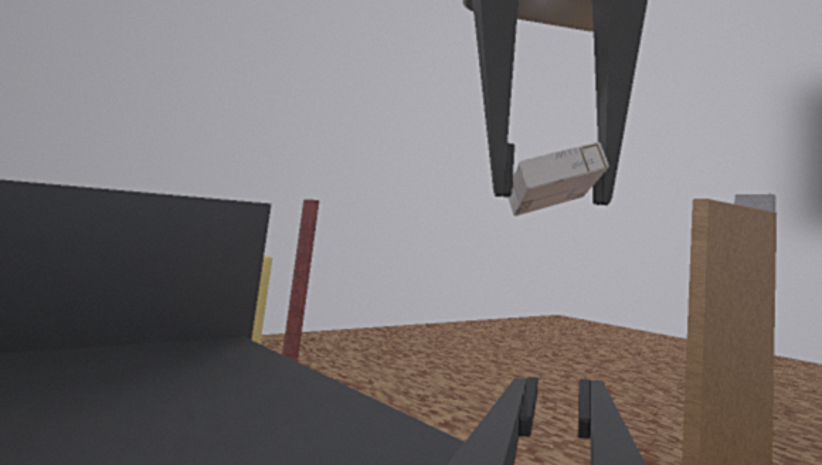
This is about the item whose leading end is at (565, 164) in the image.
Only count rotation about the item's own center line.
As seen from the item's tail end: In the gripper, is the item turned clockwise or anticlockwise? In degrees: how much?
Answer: clockwise, 21 degrees
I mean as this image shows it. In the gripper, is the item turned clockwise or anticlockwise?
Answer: anticlockwise
